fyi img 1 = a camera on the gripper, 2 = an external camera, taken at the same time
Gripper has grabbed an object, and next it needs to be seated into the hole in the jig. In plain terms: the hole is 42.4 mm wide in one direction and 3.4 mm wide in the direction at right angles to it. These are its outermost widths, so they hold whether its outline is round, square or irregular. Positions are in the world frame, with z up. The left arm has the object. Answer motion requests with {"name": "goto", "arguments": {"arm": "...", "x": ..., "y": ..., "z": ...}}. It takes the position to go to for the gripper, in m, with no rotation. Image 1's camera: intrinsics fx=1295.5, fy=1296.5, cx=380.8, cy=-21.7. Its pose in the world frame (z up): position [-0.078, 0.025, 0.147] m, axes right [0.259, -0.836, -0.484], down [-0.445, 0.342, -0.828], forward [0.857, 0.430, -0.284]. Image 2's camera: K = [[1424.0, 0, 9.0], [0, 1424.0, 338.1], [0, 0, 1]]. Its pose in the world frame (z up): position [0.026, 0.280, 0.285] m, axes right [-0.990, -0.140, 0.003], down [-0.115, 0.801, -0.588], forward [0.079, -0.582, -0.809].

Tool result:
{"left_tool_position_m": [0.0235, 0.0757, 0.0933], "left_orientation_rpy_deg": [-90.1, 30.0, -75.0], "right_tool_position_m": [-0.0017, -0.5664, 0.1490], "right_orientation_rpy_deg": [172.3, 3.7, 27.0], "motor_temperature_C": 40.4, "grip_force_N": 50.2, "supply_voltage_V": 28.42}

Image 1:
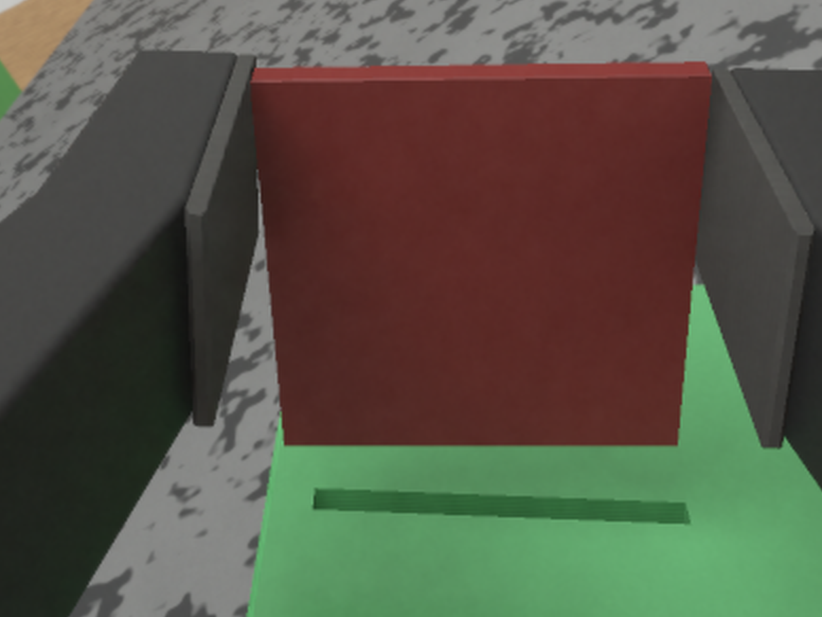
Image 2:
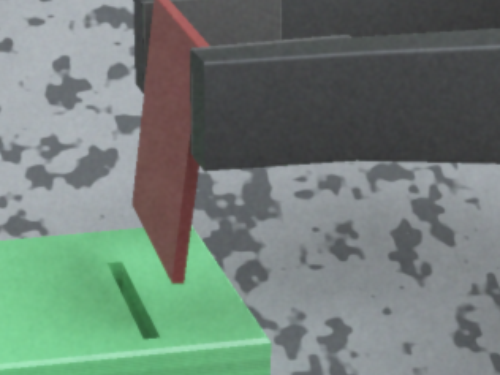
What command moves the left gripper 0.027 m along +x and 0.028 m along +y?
{"name": "goto", "arguments": {"arm": "left", "x": 0.0505, "y": 0.1037, "z": 0.0933}}
